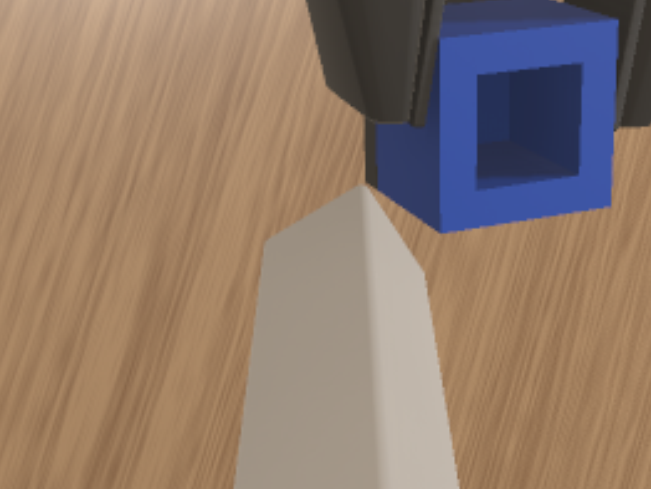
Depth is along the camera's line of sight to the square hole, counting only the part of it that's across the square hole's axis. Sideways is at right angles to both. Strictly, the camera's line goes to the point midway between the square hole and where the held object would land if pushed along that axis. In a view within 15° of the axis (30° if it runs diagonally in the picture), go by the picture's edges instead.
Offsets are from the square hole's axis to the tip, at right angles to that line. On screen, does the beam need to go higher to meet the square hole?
Yes
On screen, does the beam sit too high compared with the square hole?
No
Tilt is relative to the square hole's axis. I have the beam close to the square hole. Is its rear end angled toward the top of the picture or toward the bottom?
Bottom
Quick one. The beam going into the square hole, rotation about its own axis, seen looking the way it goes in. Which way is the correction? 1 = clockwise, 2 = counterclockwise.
1
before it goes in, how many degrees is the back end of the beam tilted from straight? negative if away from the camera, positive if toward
+17°
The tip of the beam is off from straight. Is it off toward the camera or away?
away
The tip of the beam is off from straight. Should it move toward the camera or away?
toward
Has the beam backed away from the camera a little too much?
No
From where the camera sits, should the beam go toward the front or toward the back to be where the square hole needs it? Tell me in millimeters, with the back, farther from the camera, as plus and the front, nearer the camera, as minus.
+15.6 mm
